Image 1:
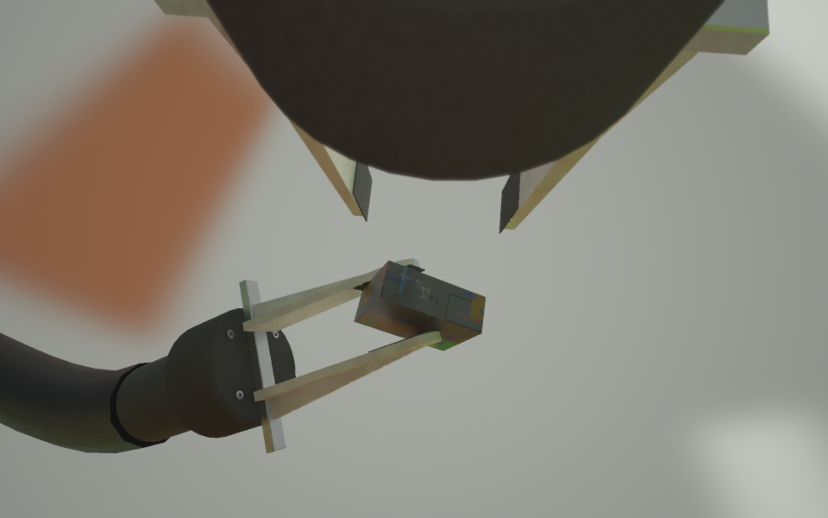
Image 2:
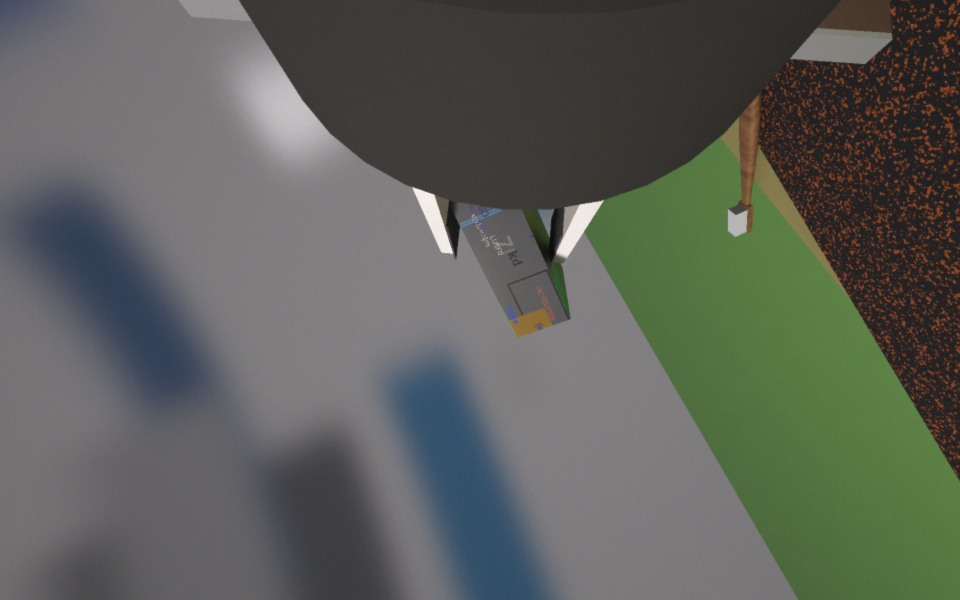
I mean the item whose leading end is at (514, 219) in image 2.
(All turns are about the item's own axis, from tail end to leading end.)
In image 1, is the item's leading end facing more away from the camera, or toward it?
Toward

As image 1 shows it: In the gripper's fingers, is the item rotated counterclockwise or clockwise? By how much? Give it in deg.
Clockwise, 29°
